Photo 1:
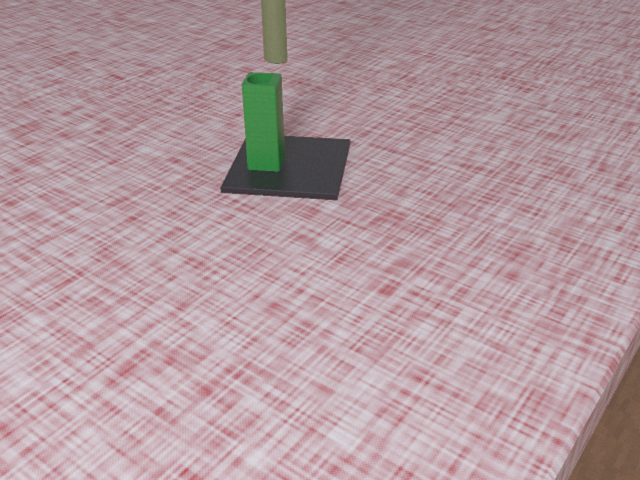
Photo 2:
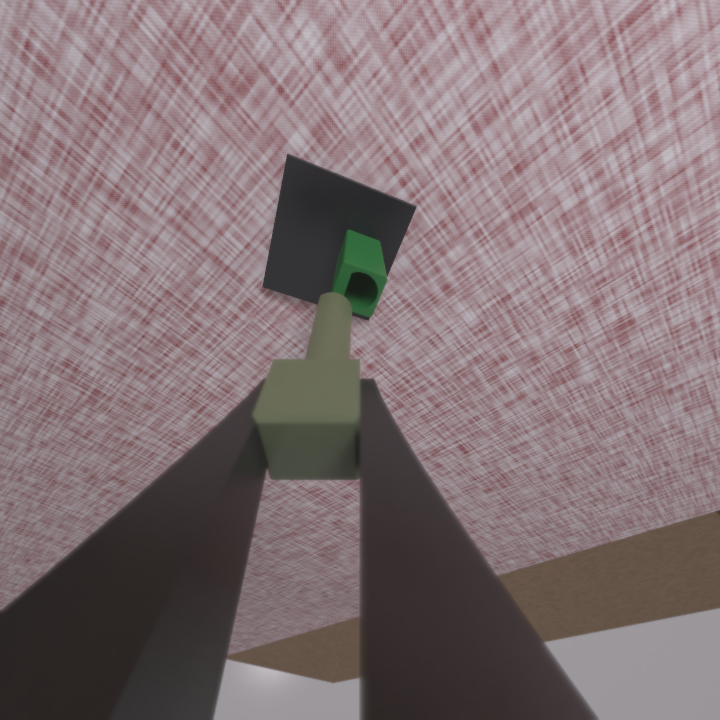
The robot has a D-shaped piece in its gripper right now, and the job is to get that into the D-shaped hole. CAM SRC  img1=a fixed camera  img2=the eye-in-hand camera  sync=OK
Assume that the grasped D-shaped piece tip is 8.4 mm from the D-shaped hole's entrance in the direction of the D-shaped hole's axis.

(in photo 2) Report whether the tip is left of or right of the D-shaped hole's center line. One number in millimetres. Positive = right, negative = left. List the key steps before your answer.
Tip at (332, 309), D-shaped hole at (357, 291)
Gap along the axis ≈ 8.4 mm
Pushed straight in, it lands at (334, 299)
Its miss has a component of 22.9 px left
Scale that way ≈ 2.63 px/mm
Offset = 22.9 / 2.63 = 8.7 mm
Answer: -8.7
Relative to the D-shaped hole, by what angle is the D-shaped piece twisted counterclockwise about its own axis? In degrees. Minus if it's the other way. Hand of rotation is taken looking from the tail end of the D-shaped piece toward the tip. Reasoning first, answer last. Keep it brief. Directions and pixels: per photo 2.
Across its tip, its midline runs from (319, 309) to (346, 309)
Matched to the D-shaped hole, that would run from (319, 305) to (345, 313)
So it's rolled about 20° counterclockwise
Answer: +20
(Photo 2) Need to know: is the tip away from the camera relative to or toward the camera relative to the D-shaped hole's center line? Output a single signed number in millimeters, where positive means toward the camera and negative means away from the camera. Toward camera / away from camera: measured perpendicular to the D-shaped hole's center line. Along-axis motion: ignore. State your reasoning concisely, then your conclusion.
Photo 2: tip at (332, 309), D-shaped hole at (357, 291)
Photo 1: tip at (277, 59), D-shaped hole at (261, 79)
Let g be the gap along the axis, d the offset away from photo 2's camera, and s the offset to the right in photo 2
s ≈ -8.7 mm
In photo 2 it looks 6.6 mm out along the axis: 0.4 g + 0.91 d + 0.08 s = 6.6
In photo 1 it looks 9.5 mm out along the axis: 0.93 g + 0.36 d = 9.5
Solving: g = 8.6 mm, d = 4.3 mm
Answer: -4.3
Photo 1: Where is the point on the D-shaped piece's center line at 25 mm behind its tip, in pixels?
(275, 9)
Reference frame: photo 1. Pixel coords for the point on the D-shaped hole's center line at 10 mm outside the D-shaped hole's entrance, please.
(260, 60)
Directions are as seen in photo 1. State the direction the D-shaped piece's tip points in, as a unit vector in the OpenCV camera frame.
[0.00, 0.83, 0.55]
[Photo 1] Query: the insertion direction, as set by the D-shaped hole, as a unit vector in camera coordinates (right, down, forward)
[0.00, 0.83, 0.55]
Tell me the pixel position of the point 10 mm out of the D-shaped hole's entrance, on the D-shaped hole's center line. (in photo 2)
(357, 303)
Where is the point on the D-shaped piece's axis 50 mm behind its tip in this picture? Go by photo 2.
(317, 407)
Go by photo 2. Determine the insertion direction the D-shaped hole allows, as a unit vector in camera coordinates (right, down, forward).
[0.00, -0.59, 0.81]
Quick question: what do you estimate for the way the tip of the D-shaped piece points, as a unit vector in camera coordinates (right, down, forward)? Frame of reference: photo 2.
[0.00, -0.59, 0.81]
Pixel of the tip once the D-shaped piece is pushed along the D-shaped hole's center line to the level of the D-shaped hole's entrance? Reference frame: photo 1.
(278, 75)
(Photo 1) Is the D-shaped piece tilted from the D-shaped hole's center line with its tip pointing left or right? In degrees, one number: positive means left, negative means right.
0
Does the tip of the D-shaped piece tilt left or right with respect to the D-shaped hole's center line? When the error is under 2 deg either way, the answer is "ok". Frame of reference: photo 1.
ok
